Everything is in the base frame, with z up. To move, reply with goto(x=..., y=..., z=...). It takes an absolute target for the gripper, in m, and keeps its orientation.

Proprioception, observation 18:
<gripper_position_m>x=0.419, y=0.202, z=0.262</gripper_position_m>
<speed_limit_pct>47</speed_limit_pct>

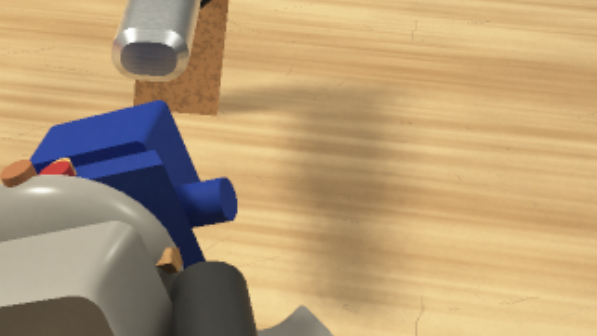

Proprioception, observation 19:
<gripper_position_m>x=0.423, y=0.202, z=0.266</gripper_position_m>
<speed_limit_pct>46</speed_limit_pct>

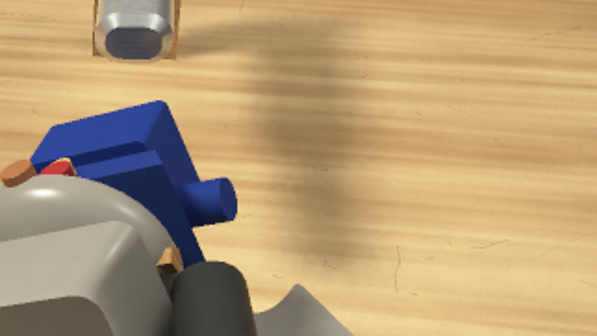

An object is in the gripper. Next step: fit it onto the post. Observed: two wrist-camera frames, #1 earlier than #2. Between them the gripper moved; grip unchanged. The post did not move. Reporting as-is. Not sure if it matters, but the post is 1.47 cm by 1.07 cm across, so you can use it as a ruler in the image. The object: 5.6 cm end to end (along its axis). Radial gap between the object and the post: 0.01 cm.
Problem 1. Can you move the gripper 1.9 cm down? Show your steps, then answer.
Now at x=0.423, y=0.202, z=0.266
Move by x=0.000, y=0.000, z=-0.019
x: 0.423 + 0.000 = 0.423
y: 0.202 + 0.000 = 0.202
z: 0.266 - 0.019 = 0.247
So: goto(x=0.423, y=0.202, z=0.247)
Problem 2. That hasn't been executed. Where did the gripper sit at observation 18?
x=0.419, y=0.202, z=0.262
